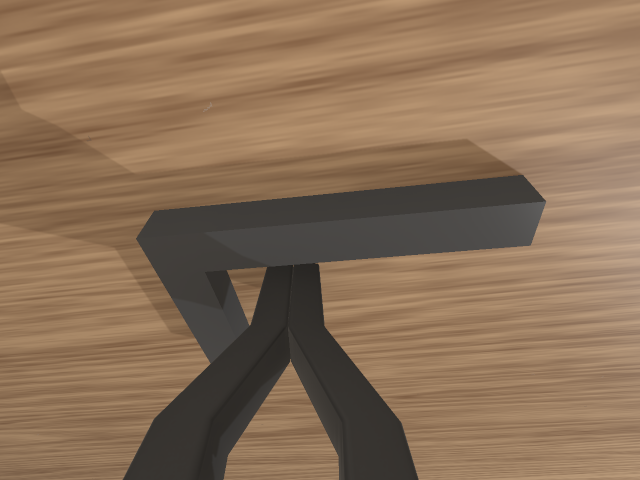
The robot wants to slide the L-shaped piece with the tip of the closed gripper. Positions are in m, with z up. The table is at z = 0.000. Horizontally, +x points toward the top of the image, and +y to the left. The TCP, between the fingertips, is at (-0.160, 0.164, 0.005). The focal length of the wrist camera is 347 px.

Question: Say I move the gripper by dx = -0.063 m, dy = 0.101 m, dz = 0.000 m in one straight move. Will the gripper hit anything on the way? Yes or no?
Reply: Yes
